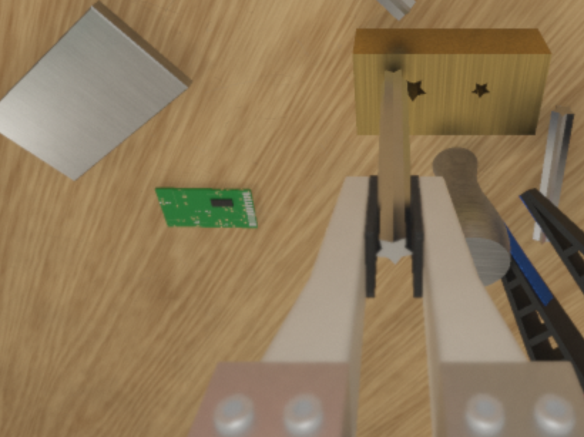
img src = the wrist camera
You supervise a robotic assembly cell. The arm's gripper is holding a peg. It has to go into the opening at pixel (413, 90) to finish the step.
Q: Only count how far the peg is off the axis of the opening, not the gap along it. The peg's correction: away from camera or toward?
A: Away from the camera.
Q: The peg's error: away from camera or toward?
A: Toward the camera.
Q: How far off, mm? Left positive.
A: 7.2 mm
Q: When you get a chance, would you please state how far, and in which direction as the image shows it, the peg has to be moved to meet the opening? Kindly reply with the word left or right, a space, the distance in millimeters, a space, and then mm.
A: right 7.2 mm
